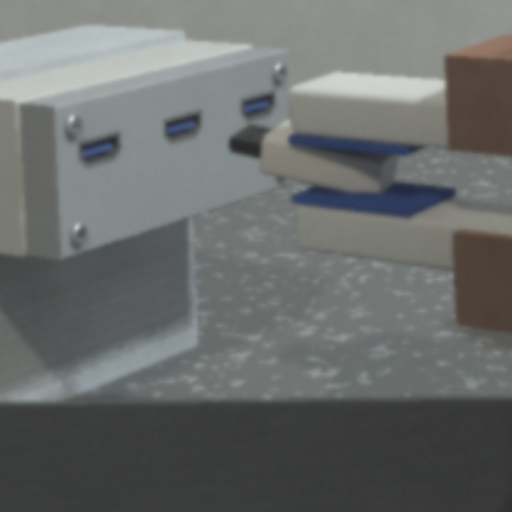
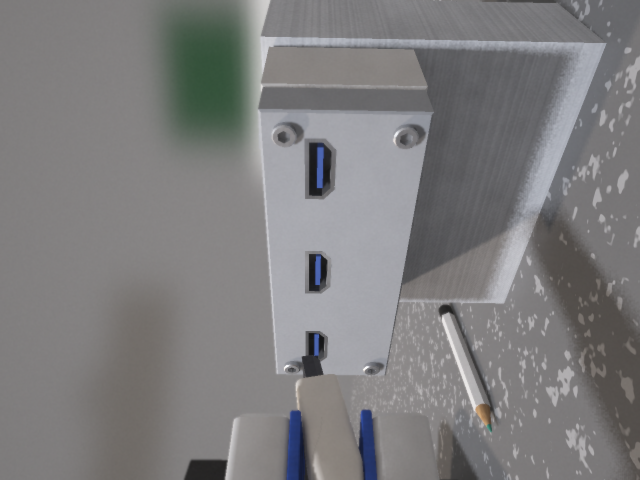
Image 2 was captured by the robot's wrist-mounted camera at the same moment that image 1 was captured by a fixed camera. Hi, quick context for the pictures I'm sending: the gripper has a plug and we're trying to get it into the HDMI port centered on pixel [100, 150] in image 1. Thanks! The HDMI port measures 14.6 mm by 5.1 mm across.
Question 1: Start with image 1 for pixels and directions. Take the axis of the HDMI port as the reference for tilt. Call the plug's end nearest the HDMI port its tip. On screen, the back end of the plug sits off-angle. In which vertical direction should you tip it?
Up
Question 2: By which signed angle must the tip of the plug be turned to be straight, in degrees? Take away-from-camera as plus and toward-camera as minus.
+16°
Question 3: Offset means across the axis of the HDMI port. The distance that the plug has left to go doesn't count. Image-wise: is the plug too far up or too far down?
Too far up
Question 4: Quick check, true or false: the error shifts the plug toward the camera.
False
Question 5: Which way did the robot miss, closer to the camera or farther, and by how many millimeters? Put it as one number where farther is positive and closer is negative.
+21.6 mm
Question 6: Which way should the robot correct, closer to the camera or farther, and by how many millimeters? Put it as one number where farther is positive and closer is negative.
-21.6 mm
